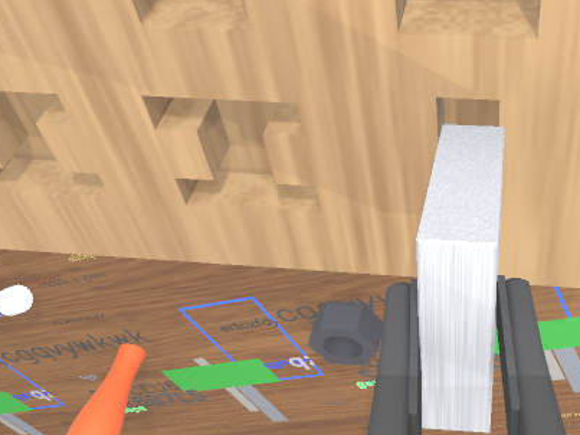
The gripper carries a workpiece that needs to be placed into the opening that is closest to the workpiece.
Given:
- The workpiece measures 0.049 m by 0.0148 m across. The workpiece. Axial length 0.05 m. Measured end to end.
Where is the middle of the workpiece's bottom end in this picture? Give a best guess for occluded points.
(472, 211)

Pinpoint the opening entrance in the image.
(468, 171)

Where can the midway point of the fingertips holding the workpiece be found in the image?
(458, 298)

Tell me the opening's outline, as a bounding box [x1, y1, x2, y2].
[436, 97, 499, 233]

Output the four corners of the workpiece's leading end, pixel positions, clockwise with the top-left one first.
(445, 125), (502, 127), (495, 287), (445, 284)

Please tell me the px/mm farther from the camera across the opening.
2.6

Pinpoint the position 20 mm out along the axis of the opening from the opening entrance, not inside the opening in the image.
(461, 225)

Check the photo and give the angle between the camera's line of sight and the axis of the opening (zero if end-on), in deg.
44 degrees

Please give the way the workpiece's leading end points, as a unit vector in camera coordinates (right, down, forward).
[0.09, -0.50, 0.86]

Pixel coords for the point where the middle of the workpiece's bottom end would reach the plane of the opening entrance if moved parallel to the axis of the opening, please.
(476, 168)

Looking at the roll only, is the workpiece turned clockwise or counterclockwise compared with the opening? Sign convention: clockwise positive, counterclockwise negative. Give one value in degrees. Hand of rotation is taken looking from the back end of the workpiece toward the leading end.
0

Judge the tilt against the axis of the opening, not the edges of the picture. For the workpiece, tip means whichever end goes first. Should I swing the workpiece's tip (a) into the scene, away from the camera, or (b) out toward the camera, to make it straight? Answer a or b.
b

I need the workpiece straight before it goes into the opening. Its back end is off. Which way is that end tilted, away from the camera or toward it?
Toward the camera.

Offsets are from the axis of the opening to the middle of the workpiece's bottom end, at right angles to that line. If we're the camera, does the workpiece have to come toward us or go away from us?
away from us

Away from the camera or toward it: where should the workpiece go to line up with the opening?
Away from it

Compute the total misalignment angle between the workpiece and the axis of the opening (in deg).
15 degrees
